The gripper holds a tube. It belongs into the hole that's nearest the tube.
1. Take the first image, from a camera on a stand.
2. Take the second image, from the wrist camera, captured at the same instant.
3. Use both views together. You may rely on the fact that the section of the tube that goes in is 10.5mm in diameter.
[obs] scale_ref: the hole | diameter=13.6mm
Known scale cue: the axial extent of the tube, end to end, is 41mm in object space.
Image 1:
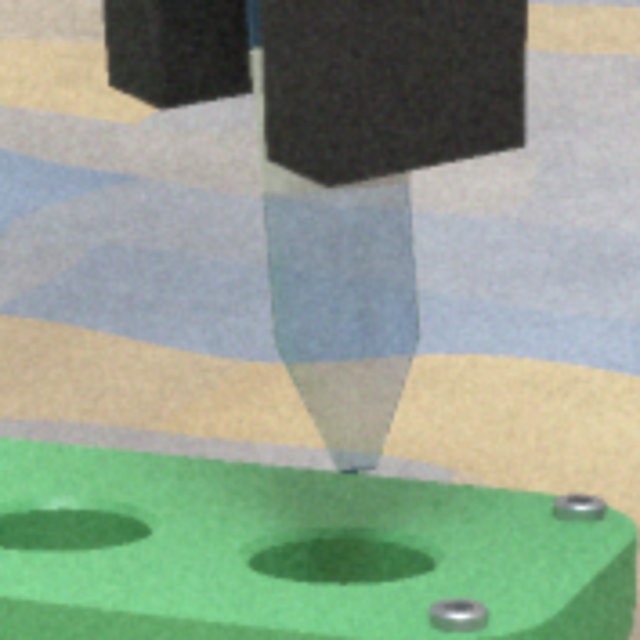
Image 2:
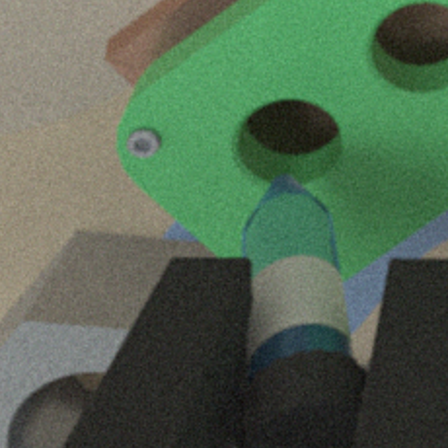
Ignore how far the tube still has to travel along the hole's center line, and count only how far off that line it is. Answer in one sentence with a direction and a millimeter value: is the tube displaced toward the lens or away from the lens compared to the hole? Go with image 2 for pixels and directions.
It is displaced 1 mm away from the lens.
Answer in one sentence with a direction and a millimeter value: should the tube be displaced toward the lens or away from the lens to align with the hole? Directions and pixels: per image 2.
It should be displaced 1 mm toward the lens.
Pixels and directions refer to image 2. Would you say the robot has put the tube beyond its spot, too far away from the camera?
Yes
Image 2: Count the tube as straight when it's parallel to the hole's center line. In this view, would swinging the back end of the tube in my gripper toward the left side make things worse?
No
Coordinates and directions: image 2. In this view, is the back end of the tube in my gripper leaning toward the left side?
No
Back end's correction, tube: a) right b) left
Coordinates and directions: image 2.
b
